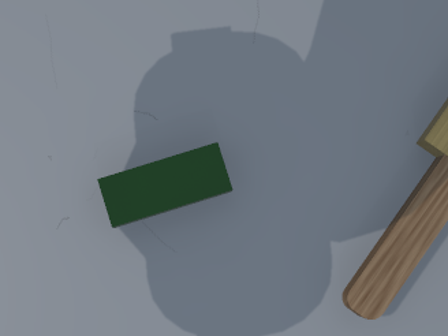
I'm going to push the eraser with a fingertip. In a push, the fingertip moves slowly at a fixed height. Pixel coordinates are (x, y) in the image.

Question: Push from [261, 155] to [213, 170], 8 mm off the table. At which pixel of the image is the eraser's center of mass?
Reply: [165, 185]

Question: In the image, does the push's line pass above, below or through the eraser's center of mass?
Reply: Through it

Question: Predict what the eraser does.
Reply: It slides along with almost no turn.
